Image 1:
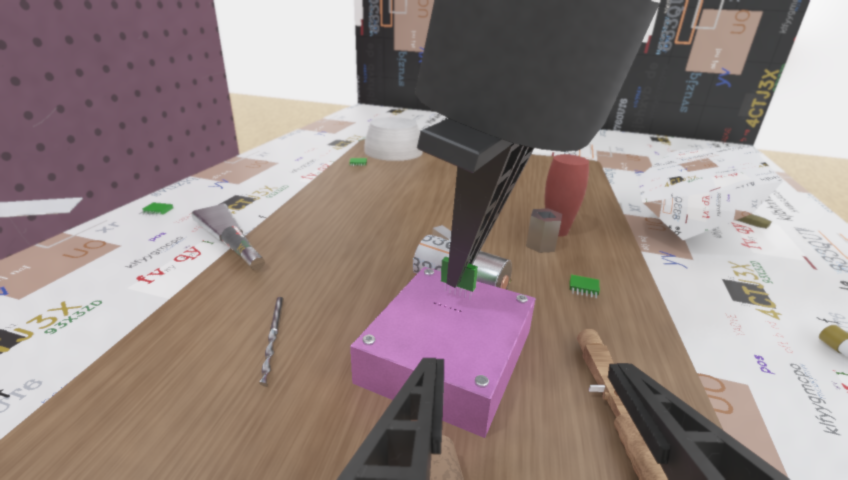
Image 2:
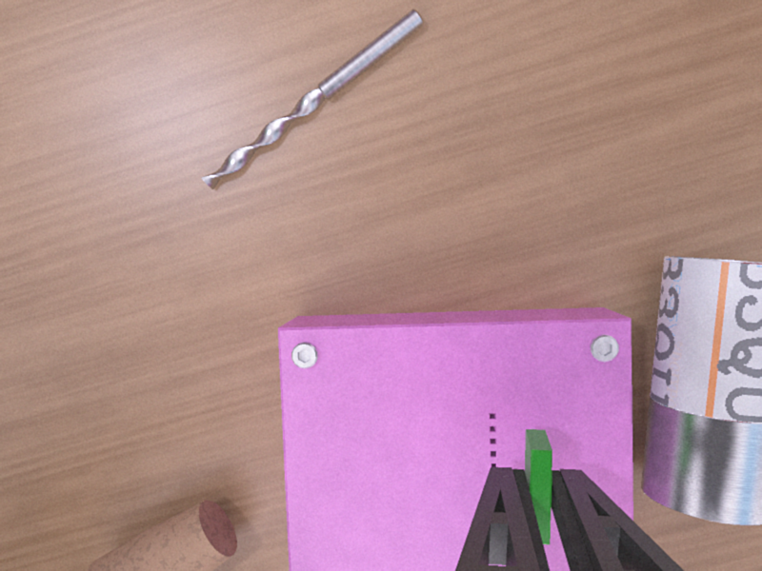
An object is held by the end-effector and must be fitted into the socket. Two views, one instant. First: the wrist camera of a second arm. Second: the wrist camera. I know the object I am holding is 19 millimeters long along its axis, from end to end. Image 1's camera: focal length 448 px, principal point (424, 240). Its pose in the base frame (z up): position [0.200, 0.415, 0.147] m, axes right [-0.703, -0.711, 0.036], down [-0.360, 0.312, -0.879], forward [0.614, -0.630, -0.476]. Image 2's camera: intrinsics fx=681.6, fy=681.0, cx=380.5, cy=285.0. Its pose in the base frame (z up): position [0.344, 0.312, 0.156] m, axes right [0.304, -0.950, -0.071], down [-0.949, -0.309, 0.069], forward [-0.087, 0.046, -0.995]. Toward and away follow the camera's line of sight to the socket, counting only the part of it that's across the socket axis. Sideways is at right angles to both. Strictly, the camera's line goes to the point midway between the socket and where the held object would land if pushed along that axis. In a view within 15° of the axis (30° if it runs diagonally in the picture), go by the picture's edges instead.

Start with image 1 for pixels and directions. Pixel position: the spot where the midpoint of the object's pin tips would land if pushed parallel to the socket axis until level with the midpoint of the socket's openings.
(456, 300)
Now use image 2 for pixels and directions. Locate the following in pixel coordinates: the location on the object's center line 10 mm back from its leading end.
(536, 479)
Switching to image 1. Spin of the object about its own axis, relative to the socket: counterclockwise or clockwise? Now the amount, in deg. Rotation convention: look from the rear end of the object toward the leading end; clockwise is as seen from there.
2.5 degrees clockwise
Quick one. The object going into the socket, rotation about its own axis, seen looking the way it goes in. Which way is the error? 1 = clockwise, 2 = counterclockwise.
1
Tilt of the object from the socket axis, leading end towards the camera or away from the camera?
away
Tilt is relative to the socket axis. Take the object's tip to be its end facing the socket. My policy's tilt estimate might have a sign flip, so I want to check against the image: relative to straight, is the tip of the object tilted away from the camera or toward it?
The tip is tilted away from the camera.
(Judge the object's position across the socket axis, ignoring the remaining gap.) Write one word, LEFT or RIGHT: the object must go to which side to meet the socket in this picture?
LEFT
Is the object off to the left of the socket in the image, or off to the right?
It's off to the right.
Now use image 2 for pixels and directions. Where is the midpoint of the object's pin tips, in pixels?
(531, 461)
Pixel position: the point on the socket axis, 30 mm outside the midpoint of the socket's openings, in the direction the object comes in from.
(511, 506)
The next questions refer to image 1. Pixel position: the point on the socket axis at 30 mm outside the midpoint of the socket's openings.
(451, 250)
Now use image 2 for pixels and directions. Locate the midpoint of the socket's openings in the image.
(493, 447)
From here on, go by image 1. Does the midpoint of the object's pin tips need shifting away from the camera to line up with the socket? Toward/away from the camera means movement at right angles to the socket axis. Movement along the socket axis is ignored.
no
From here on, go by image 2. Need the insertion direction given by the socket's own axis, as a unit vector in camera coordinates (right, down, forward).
[0.07, -0.07, 1.00]
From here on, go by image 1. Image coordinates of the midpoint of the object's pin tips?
(457, 295)
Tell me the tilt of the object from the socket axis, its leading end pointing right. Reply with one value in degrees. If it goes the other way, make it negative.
+0.9
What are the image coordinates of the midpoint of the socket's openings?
(447, 307)
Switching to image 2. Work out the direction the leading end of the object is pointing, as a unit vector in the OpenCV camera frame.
[0.13, -0.08, 0.99]
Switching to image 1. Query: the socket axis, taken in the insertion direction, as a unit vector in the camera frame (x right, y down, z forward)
[-0.04, 0.88, 0.48]
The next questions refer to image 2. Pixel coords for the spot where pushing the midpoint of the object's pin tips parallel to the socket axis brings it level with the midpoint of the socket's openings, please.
(529, 456)
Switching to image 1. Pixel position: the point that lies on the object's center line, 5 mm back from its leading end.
(457, 286)
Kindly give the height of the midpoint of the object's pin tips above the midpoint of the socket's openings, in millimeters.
3.0
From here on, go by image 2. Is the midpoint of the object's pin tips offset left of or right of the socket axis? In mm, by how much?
6.0 mm right
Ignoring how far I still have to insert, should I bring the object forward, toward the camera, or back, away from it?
I should bring it forward.
